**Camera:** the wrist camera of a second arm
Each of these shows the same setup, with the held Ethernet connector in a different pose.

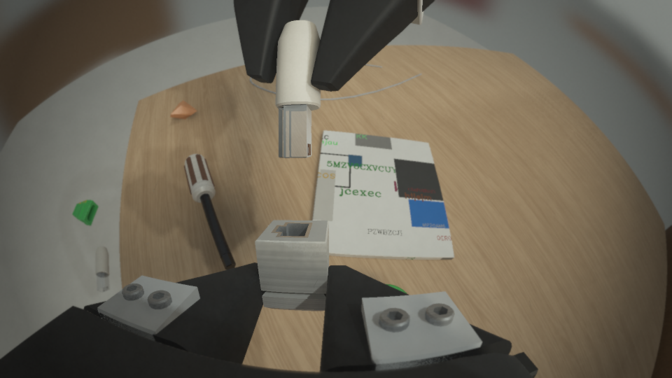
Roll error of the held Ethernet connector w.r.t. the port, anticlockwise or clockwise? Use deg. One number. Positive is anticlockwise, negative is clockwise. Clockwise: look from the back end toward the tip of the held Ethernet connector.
-0.6
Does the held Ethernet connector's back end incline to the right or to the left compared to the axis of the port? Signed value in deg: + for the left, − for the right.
0.0
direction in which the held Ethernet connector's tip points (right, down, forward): [0.00, 0.99, 0.16]

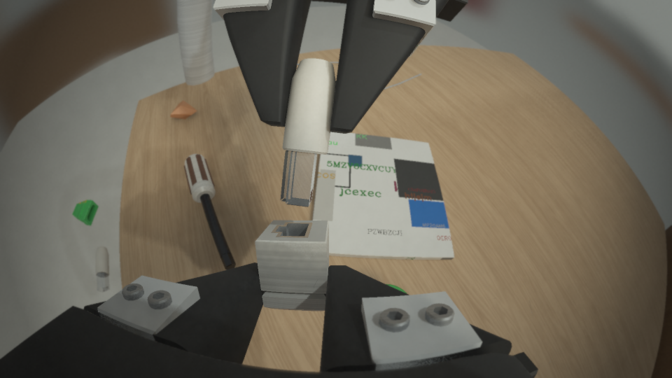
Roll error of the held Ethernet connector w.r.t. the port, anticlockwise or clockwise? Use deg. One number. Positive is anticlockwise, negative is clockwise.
0.9
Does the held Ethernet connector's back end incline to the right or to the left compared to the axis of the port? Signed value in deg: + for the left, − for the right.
-7.2
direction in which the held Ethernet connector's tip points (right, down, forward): [-0.12, 0.98, 0.14]

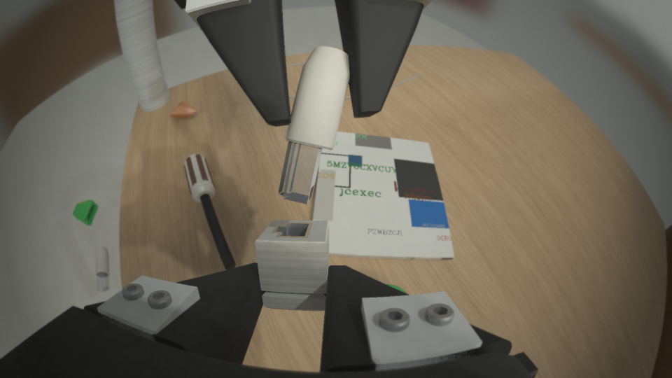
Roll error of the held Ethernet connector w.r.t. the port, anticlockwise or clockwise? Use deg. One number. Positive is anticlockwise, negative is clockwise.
-1.3
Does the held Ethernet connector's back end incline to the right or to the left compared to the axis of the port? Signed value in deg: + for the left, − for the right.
-12.6
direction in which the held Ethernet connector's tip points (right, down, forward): [-0.22, 0.96, 0.15]

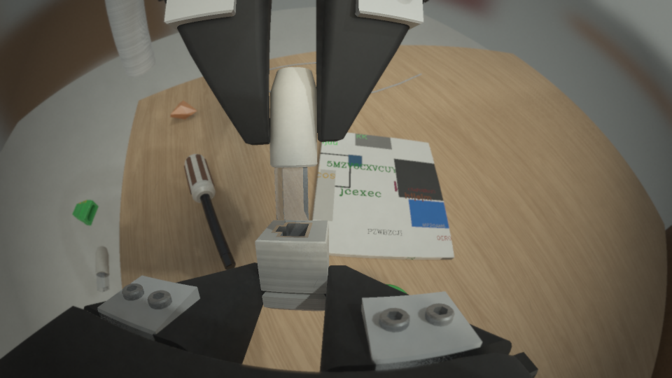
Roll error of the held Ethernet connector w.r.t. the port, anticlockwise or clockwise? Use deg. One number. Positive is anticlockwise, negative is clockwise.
14.0
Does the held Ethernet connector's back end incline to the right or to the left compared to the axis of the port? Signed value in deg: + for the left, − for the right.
0.0
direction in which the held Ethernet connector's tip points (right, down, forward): [0.00, 0.99, 0.16]

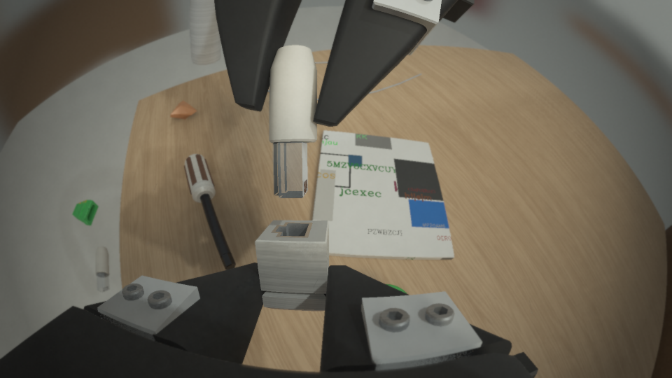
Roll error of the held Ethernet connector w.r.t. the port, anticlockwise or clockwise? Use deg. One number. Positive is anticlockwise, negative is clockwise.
0.0
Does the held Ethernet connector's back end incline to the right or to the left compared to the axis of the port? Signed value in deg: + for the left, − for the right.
0.1
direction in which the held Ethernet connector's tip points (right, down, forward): [0.00, 0.99, 0.16]

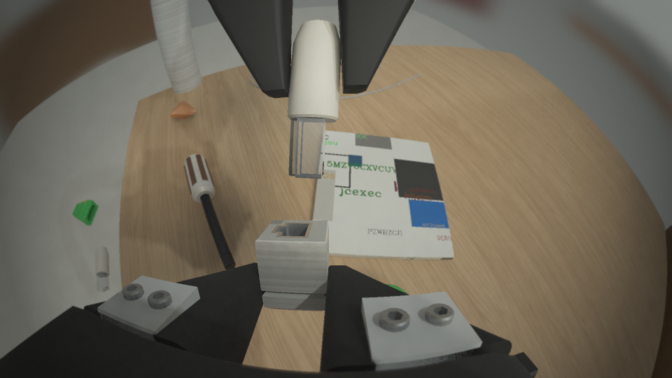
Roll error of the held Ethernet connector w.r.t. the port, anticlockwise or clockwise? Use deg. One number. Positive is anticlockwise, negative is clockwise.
0.0
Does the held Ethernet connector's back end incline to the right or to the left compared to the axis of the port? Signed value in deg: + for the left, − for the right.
-2.8
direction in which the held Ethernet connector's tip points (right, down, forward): [-0.05, 0.99, 0.16]
